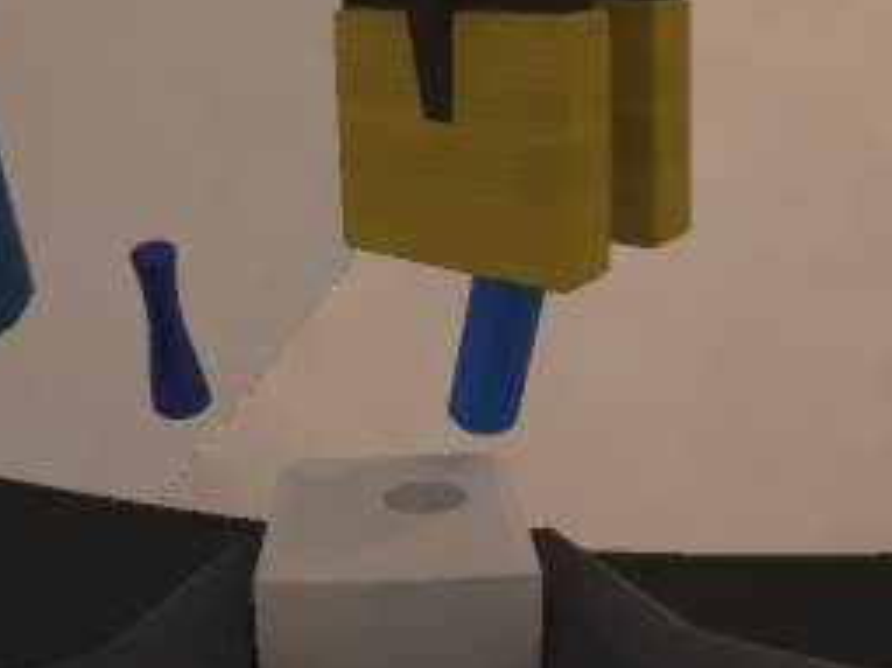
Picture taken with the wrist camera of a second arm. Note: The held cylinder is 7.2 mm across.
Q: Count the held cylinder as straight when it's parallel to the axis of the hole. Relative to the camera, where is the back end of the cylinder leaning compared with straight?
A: Toward the camera
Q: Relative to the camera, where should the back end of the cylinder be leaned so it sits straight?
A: Away from the camera
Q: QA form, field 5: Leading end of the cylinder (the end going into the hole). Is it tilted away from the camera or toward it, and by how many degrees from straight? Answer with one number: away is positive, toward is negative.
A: 13°
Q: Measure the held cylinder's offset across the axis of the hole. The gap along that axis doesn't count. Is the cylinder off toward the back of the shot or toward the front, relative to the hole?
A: Toward the back
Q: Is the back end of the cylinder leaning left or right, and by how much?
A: Right, 11°
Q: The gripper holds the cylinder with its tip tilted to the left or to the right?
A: The tip is tilted to the left.
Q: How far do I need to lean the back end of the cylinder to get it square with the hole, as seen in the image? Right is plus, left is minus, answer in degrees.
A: -11°
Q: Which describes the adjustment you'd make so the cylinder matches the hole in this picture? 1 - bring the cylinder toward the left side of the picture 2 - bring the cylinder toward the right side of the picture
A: 1
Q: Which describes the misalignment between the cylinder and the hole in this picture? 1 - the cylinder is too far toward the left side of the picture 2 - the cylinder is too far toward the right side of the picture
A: 2
